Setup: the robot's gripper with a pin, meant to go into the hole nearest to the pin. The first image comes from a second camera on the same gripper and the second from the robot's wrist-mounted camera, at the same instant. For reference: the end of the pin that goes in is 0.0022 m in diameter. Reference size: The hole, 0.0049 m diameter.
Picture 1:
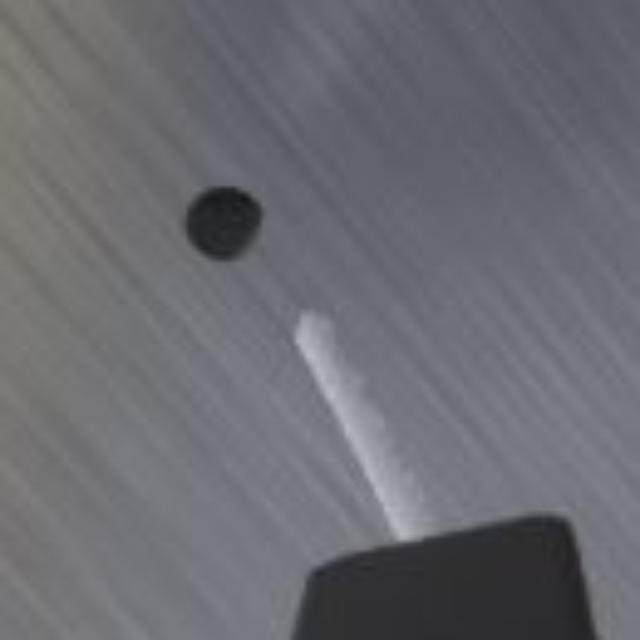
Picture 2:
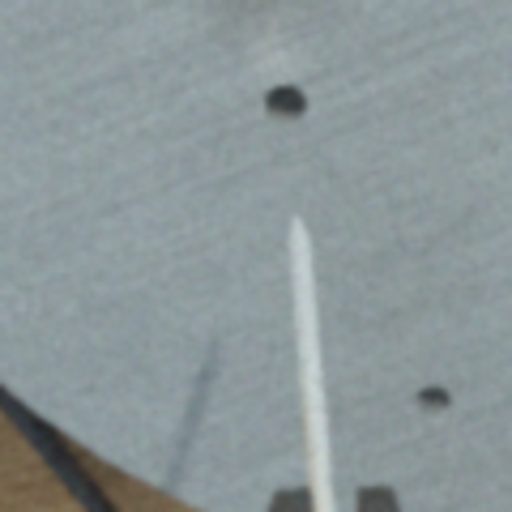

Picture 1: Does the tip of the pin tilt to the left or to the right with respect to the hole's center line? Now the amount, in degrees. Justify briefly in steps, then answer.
Tip at [304, 312]
20 mm back along its center line: [379, 456]
If it were straight, that would be at [306, 474]
The difference has a component of 73.0 px to the right
At about 19.02 px/mm, that's 73.0 / 19.02 = 3.8 mm
Its back end leans asin(3.8 / 20) = 11° that way, so its tip points to the left
Answer: Left, 11°
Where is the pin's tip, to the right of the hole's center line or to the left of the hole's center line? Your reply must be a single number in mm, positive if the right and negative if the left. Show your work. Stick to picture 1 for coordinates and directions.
Tip at [304, 312], hole at [225, 224]
Gap along the axis ≈ 15.7 mm
Pushed straight in, it lands at [302, 202]
Its miss has a component of 77.5 px to the right
Scale that way ≈ 16.42 px/mm
Offset = 77.5 / 16.42 = 4.7 mm
Answer: +4.7
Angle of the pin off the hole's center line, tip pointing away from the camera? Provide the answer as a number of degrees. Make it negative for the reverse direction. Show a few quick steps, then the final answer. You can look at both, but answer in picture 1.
Tip at [304, 312]
20 mm back along its center line: [379, 456]
If it were straight, that would be at [306, 474]
The difference has a component of 15.5 px nearer to the camera
At about 16.88 px/mm, that's 15.5 / 16.88 = 0.9 mm
Its back end leans asin(0.9 / 20) = 3° that way, so its tip points further from the camera
Answer: +3
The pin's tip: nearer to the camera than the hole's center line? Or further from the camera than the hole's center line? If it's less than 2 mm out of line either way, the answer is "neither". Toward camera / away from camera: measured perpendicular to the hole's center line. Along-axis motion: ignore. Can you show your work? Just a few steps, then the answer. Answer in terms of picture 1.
Picture 1: tip at [304, 312], hole at [225, 224]
Picture 2: tip at [296, 217], hole at [285, 104]
Let g be the gap along the axis, d the offset away from picture 1's camera, and s the offset to the right in picture 1
s ≈ 4.7 mm
In picture 1 it looks 4.9 mm out along the axis: 0.4 g + 0.91 d - 0.02 s = 4.9
In picture 2 it looks 11.7 mm out along the axis: 0.47 g - 0.29 d + 0.83 s = 11.7
Solving: g = 15.7 mm, d = -1.4 mm
Answer: neither
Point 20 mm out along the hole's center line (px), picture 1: [220, 368]
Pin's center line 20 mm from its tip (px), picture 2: [309, 360]
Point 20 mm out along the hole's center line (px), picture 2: [296, 198]
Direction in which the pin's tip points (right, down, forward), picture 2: [-0.12, -0.77, 0.63]
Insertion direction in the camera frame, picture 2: [-0.13, -0.63, 0.77]
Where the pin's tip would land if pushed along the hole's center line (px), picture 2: [288, 143]
